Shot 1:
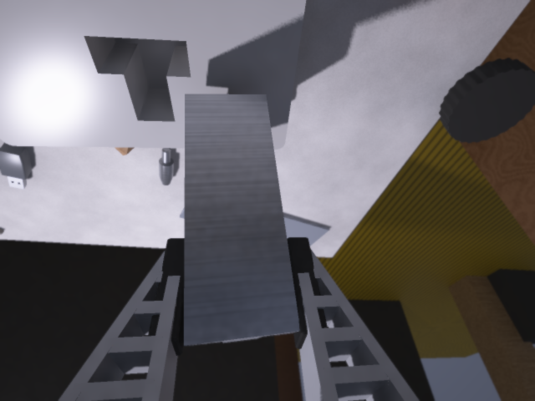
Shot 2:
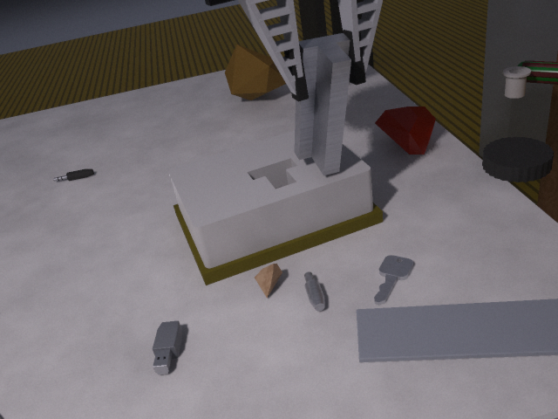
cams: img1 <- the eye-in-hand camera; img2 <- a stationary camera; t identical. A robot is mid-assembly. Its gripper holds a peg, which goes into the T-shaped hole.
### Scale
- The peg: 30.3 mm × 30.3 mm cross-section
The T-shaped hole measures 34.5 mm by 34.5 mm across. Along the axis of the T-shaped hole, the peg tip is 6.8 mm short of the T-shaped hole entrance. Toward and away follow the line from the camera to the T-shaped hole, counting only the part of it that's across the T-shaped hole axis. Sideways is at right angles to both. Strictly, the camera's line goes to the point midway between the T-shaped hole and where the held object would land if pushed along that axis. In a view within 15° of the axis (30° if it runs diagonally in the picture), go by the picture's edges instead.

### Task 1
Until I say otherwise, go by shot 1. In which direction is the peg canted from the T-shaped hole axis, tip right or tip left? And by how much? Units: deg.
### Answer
Left, 7°

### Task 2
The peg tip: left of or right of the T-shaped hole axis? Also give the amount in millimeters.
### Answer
Right, 32.7 mm

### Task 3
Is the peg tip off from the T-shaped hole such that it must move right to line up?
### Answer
No

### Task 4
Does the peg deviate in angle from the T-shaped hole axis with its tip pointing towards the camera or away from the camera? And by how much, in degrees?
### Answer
Towards, 13°

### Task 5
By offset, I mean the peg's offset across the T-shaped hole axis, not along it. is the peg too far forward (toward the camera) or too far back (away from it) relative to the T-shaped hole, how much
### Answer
too far back, 2.8 mm

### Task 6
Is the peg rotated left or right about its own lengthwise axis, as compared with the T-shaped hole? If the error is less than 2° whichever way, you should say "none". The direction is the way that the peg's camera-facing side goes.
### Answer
none
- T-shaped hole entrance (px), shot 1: (147, 84)
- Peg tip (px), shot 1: (226, 121)
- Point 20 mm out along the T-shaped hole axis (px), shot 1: (136, 114)
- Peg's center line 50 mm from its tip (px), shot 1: (234, 232)
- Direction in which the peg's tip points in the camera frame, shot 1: [-0.12, -0.90, 0.42]
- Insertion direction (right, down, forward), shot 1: [-0.07, -0.77, 0.63]
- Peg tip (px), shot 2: (322, 160)
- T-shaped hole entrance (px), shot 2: (277, 174)
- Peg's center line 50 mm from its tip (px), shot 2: (327, 99)
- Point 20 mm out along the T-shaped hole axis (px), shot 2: (272, 149)
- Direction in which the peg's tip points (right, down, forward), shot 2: [0.01, 0.70, 0.71]
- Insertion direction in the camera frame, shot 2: [0.16, 0.82, 0.55]
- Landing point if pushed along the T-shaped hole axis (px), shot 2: (323, 168)
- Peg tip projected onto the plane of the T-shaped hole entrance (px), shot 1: (226, 111)
